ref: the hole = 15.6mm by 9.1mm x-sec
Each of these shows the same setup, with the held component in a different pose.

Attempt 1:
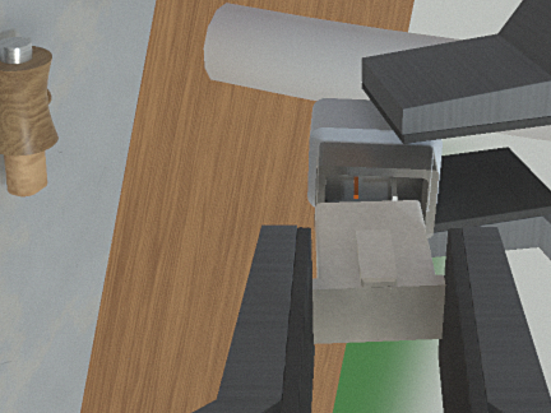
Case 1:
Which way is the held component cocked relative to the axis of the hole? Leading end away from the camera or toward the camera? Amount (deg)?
6° toward

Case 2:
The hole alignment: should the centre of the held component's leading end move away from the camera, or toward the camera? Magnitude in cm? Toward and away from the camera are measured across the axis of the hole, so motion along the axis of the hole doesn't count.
0.07 cm away

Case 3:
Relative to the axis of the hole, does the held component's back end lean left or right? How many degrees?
3° right

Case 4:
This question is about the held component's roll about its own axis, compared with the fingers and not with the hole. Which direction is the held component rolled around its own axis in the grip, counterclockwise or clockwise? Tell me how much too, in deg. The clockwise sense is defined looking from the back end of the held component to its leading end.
0°

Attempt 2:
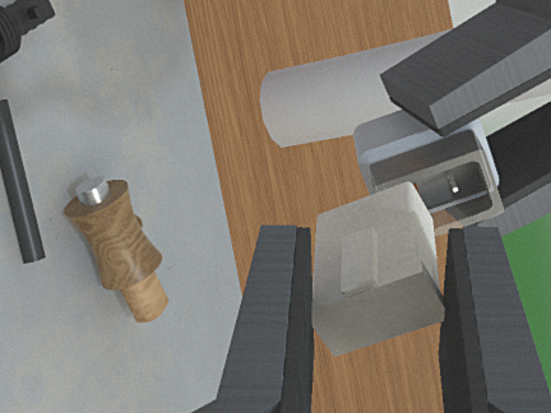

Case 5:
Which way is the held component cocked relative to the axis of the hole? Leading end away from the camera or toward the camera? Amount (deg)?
11° toward

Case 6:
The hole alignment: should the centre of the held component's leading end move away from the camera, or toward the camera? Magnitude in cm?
0.57 cm away

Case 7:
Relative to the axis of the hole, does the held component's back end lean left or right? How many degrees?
7° left

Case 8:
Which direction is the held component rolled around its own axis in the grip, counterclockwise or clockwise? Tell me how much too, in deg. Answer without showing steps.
26° counterclockwise

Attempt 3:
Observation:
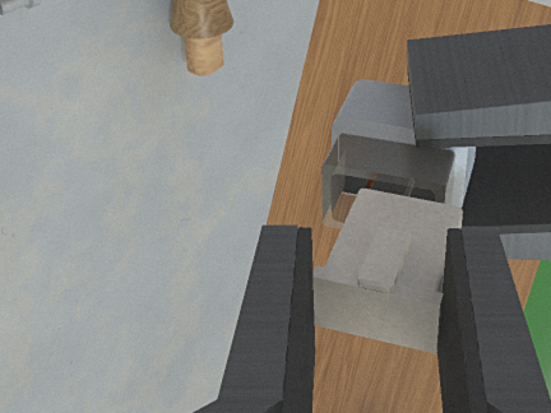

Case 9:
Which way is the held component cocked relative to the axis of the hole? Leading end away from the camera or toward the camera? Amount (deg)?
2° toward

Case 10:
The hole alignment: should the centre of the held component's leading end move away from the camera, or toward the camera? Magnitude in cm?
0.23 cm away

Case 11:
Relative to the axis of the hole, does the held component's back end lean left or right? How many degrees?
1° left

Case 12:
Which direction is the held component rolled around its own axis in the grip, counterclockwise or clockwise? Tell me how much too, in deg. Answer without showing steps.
1° counterclockwise

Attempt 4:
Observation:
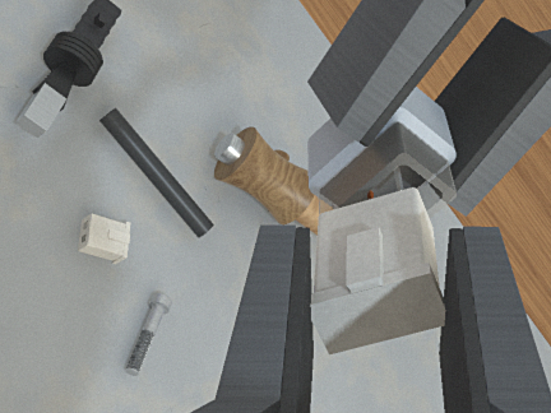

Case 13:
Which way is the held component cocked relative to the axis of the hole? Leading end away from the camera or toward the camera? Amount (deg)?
1° away

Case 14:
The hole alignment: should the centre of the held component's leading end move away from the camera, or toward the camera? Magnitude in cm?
0.26 cm away

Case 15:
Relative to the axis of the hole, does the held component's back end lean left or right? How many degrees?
4° left

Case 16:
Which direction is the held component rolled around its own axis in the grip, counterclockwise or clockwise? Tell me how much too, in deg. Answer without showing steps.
20° counterclockwise

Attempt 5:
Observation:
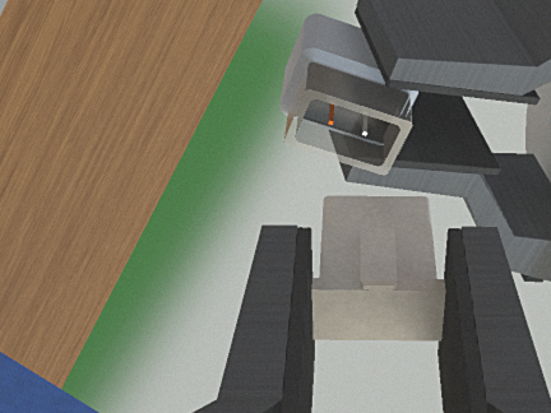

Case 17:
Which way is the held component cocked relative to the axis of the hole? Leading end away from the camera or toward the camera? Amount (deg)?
1° away

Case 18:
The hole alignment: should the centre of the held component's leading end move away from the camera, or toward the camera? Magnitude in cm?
0.03 cm away

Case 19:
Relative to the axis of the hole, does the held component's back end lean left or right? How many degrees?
0°

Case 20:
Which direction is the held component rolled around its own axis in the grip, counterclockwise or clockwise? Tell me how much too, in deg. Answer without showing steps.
0°

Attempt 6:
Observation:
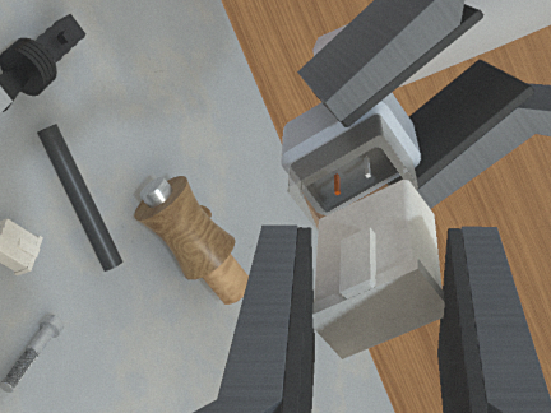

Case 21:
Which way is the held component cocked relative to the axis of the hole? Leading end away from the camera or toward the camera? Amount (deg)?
9° toward

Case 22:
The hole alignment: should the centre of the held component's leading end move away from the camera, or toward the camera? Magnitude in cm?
0.45 cm away

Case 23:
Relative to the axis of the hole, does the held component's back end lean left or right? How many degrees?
3° left

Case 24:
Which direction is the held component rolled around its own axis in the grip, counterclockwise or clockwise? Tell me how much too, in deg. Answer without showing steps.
32° counterclockwise

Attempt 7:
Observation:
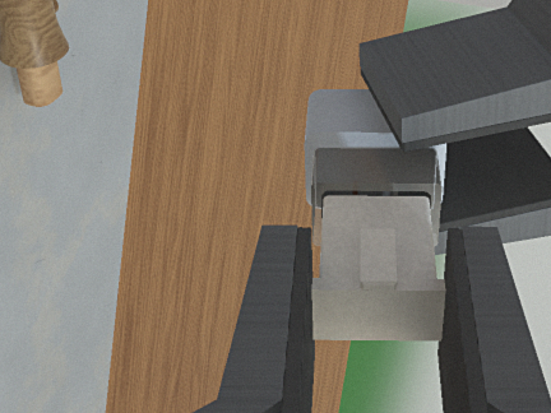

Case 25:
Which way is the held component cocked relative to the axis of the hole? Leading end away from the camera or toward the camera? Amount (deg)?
0°

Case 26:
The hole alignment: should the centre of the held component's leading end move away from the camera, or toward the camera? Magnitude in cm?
0.00 cm

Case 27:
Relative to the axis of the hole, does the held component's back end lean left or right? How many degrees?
0°

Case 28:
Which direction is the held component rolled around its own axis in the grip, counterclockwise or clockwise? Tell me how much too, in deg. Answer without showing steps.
0°

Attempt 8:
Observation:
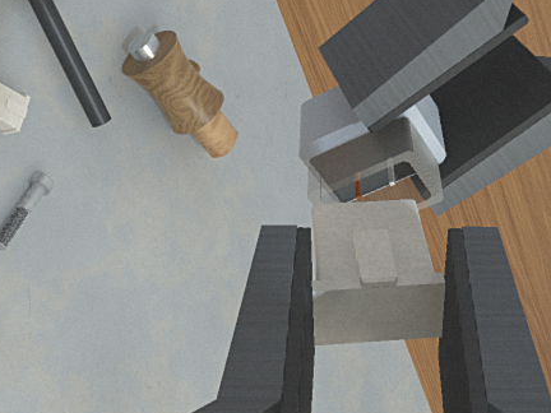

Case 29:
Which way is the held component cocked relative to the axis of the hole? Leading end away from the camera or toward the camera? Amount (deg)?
8° away

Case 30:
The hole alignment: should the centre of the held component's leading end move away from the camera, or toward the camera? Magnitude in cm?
0.42 cm away

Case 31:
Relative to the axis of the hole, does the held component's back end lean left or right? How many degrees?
4° right

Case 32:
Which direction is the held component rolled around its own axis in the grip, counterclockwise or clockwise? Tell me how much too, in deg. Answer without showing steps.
1° counterclockwise
